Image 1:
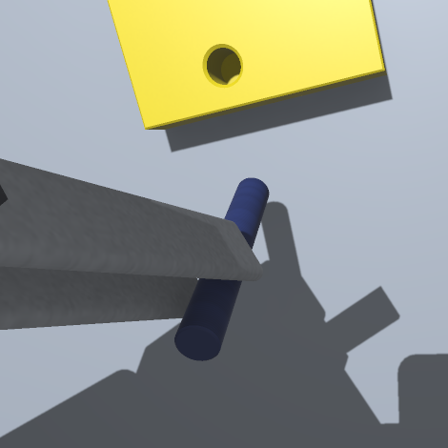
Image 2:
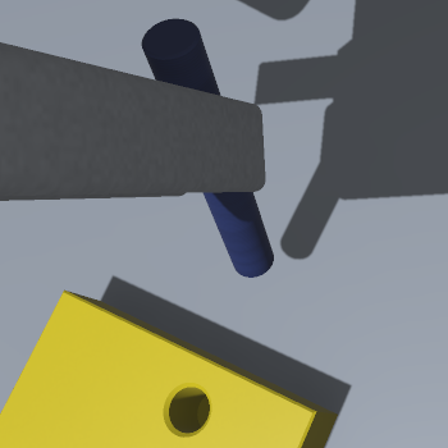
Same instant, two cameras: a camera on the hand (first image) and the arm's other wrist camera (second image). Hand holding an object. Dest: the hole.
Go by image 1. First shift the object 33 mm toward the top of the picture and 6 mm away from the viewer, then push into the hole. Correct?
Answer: No. Swing the object's rear end 20.3° toward the top of the picture and 2.5° away from the viewer, pivoting on its tip. Then make that move, and guide it straight in.
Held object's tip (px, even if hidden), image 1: (253, 191)
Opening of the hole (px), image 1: (222, 66)
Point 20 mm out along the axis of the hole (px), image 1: (197, 58)
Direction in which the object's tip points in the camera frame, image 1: [0.04, -0.58, 0.82]
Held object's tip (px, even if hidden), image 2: (254, 260)
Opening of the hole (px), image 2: (187, 409)
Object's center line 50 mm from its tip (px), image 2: (194, 102)
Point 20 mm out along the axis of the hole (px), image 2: (136, 404)
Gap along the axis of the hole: 2 mm
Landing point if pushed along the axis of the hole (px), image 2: (256, 262)
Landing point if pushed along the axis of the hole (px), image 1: (254, 191)
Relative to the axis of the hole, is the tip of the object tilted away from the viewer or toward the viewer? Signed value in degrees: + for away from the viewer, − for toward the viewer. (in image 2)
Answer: 4.0
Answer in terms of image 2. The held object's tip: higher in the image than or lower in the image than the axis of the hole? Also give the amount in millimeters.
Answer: Higher, 33 mm
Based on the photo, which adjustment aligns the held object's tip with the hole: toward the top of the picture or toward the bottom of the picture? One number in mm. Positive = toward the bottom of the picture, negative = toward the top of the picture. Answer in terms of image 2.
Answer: 33
